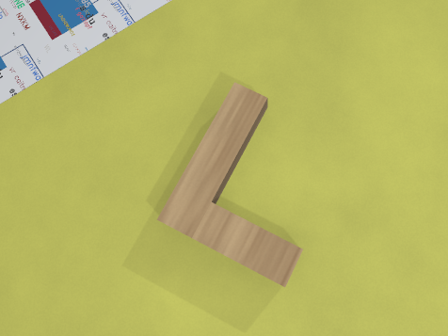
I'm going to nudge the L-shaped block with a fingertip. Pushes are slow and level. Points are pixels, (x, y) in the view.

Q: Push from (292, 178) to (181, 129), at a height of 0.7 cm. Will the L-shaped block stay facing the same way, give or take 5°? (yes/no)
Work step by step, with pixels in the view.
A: In the view, it goes mostly left.
The center of mass is at (228, 190).
The push's line passes above the center of mass.
Pushing left, above the center of mass, turns it counterclockwise.
Answer: no
